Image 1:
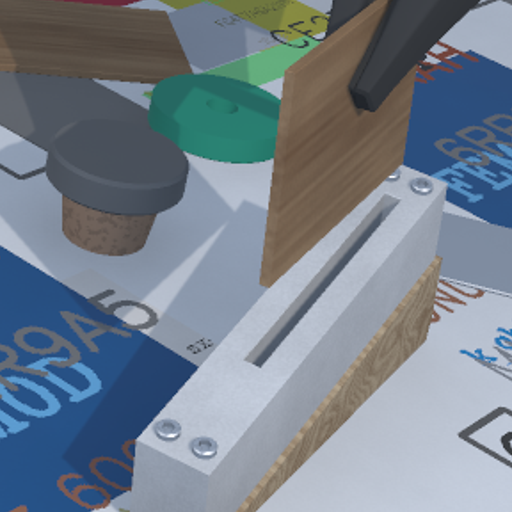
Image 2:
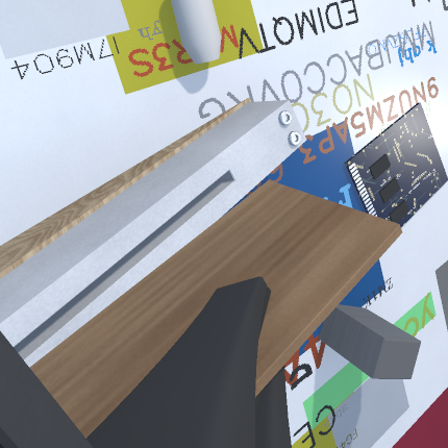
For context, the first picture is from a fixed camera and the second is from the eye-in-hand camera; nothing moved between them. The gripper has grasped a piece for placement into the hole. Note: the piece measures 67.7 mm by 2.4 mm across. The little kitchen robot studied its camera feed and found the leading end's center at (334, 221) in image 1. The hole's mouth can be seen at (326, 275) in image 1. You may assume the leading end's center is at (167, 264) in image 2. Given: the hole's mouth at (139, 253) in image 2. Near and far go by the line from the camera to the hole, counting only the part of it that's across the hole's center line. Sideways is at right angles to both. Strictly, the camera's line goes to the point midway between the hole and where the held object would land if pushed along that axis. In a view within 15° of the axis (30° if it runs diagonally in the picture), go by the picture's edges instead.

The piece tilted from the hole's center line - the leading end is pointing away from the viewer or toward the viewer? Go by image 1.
toward

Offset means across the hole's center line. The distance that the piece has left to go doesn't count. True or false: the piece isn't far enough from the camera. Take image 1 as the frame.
False

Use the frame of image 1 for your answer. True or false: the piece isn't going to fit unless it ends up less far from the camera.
True

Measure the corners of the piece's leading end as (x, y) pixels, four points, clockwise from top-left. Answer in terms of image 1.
(260, 283), (392, 161), (401, 165), (270, 287)

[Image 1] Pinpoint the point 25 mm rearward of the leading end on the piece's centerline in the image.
(348, 121)

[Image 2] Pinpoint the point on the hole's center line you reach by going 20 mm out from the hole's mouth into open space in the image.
(180, 265)

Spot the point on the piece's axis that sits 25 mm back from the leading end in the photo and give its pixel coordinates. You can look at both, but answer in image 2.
(219, 299)

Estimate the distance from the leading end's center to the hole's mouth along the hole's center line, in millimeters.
15.1

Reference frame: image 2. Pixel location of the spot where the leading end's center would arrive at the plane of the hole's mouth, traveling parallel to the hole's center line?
(137, 255)

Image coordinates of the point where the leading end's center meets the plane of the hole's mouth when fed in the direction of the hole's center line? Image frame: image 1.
(327, 273)

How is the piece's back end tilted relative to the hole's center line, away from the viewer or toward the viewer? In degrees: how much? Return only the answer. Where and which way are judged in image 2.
1° toward

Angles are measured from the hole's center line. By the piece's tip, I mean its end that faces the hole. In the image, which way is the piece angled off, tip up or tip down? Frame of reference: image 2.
Tip up

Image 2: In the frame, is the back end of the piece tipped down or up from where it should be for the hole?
down
